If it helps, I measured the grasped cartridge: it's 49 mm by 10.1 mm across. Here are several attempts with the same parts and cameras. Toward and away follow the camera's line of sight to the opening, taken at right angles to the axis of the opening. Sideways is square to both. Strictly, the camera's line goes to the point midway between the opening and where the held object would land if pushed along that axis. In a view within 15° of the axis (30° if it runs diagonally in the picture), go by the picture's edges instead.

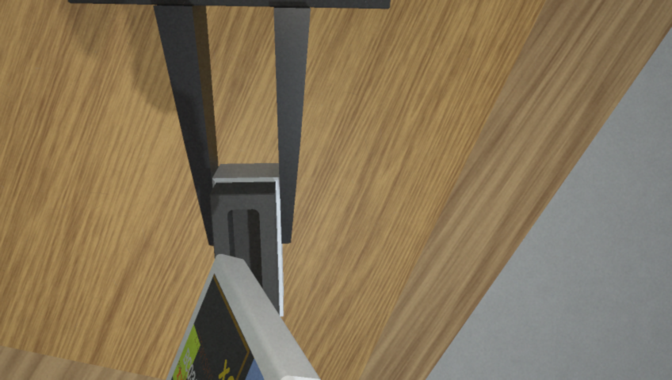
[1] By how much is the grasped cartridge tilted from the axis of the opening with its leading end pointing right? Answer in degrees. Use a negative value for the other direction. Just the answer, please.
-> -19

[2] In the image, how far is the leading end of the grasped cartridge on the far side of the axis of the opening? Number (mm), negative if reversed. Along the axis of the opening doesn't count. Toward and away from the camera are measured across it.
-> 6

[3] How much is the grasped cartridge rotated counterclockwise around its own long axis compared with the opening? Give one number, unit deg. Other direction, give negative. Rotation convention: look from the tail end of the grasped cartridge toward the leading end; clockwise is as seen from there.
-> -25

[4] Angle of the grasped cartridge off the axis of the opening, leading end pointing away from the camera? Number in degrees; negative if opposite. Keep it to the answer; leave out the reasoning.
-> 6
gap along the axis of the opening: 31 mm

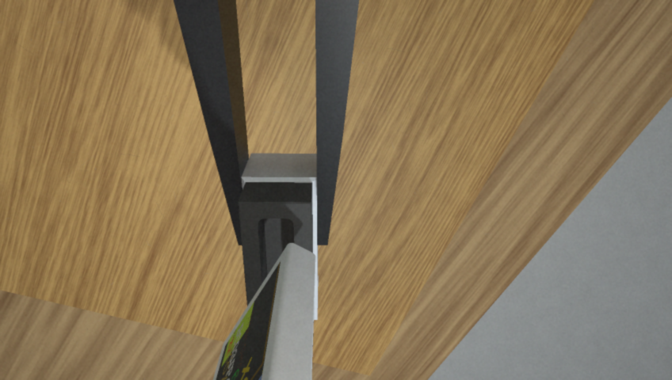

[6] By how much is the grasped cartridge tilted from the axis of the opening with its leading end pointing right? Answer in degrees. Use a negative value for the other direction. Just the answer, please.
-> 0

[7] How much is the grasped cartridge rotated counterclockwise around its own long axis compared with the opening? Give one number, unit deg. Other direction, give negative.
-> -31

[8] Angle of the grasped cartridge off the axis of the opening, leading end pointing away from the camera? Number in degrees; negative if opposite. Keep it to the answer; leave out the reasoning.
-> 2
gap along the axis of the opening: 12 mm

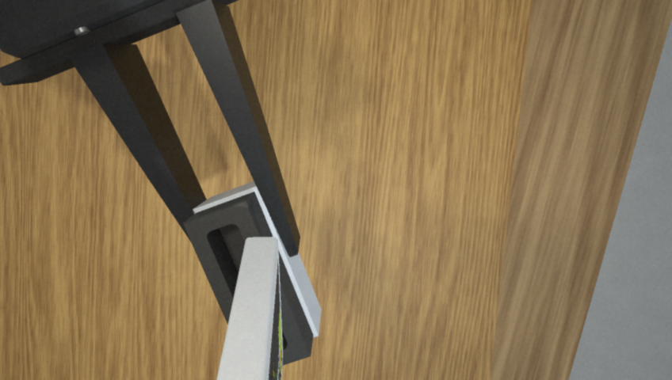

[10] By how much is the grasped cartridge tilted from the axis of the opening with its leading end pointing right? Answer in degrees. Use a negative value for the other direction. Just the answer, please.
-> -11

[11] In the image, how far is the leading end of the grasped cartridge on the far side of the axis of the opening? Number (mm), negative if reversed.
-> -5

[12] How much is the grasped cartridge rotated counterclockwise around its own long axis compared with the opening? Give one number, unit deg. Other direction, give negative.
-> -21

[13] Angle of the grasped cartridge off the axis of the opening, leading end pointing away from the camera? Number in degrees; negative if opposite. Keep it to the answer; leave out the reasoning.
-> -11
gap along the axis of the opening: 11 mm

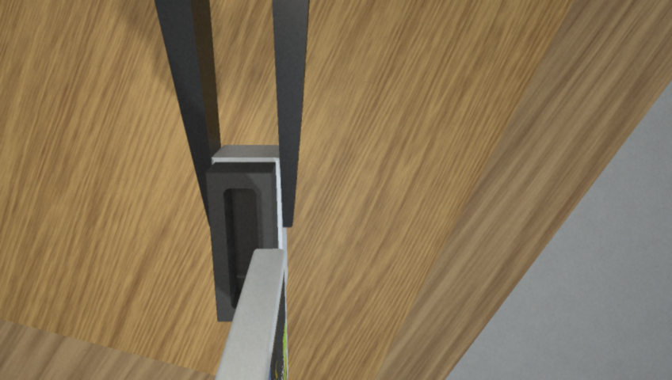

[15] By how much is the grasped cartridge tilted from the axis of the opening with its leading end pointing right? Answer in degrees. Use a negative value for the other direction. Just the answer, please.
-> 0

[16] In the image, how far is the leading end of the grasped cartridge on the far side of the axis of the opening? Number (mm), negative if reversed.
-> 7

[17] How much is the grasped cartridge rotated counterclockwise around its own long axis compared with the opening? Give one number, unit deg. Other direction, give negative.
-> 0
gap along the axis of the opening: 26 mm
